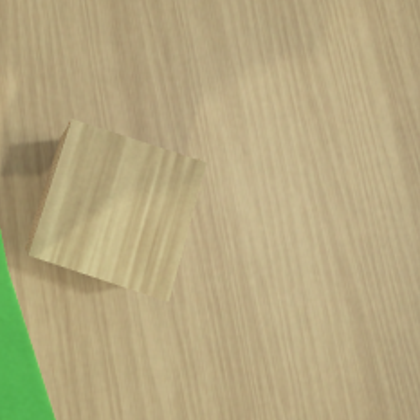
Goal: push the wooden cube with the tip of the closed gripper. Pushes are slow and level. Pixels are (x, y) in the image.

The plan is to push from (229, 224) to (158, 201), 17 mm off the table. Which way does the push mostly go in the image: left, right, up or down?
left

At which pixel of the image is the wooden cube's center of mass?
(106, 209)

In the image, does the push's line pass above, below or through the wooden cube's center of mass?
Above it

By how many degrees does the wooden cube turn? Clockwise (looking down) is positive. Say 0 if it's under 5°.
-11
